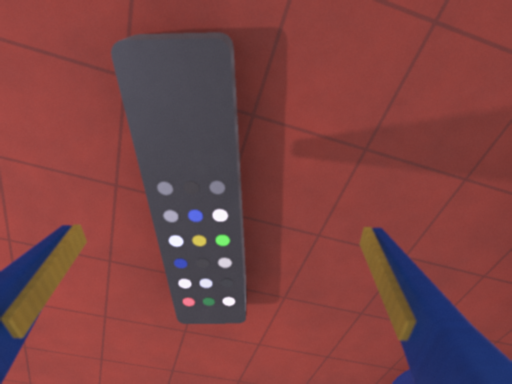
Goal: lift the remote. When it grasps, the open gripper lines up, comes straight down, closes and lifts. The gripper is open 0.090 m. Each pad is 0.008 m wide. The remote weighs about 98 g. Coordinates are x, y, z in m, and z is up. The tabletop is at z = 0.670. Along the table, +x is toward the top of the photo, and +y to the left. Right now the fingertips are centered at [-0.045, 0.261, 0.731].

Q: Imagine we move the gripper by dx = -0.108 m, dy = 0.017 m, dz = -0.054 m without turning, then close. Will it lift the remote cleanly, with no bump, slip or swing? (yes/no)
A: yes

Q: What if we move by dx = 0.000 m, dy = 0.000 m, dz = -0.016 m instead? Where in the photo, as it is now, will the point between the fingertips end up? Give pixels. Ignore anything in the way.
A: [227, 205]

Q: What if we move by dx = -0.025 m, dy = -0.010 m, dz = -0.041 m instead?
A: [254, 217]

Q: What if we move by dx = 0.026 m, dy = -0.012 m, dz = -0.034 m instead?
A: [259, 121]
